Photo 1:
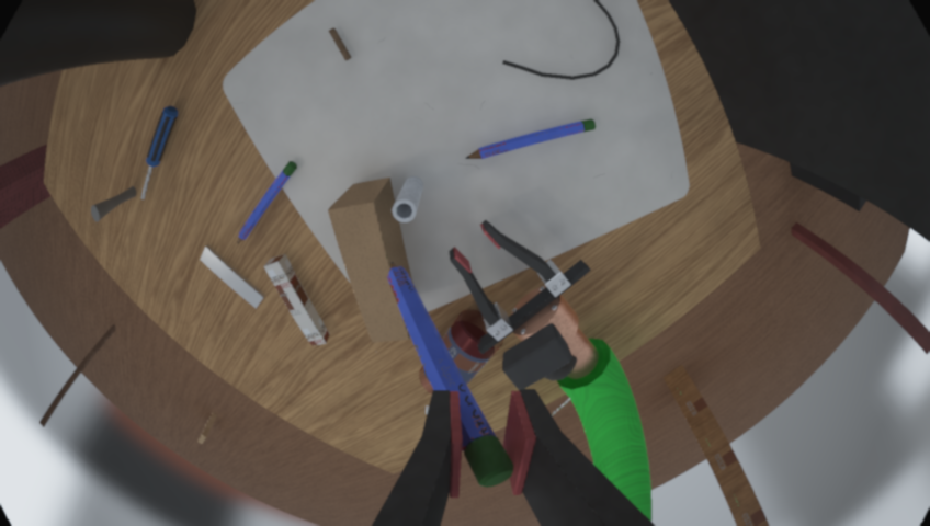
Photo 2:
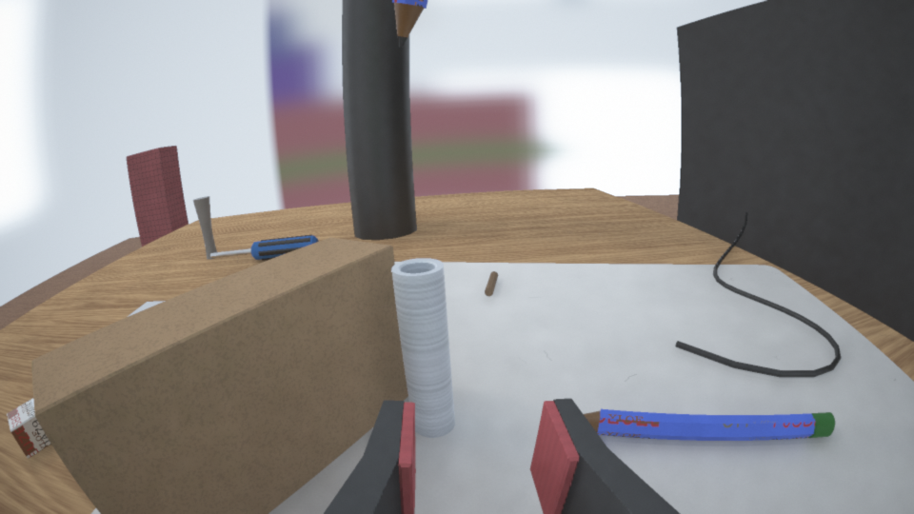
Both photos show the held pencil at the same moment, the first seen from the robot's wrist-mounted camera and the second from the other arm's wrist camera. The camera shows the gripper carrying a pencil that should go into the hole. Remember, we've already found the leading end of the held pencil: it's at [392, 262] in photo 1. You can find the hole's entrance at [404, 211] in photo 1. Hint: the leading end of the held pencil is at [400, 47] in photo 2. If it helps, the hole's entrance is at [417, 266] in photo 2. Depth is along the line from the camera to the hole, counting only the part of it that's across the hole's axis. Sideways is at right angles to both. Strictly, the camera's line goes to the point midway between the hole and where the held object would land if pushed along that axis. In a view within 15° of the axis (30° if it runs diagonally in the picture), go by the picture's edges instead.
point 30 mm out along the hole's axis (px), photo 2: [409, 172]
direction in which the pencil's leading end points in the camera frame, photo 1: [-0.39, -0.48, 0.78]
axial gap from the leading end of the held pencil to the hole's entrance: 67.7 mm
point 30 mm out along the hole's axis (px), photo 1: [397, 228]
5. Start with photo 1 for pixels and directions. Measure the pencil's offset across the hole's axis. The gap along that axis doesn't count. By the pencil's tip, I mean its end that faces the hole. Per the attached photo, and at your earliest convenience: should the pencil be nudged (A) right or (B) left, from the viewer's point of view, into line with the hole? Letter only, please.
B
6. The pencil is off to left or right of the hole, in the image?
Right
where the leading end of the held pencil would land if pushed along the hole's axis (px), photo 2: [416, 270]
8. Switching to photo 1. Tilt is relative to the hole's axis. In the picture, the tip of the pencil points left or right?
left
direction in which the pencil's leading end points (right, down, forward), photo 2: [-0.22, 0.83, 0.51]
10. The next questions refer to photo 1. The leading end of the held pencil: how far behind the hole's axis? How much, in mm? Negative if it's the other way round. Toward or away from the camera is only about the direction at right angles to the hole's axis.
1.7
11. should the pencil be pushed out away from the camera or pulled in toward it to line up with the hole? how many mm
pulled in toward the camera, 1.7 mm
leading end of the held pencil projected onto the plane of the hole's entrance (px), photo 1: [407, 214]
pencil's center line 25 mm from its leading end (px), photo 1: [403, 288]
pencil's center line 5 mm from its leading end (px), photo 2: [403, 30]
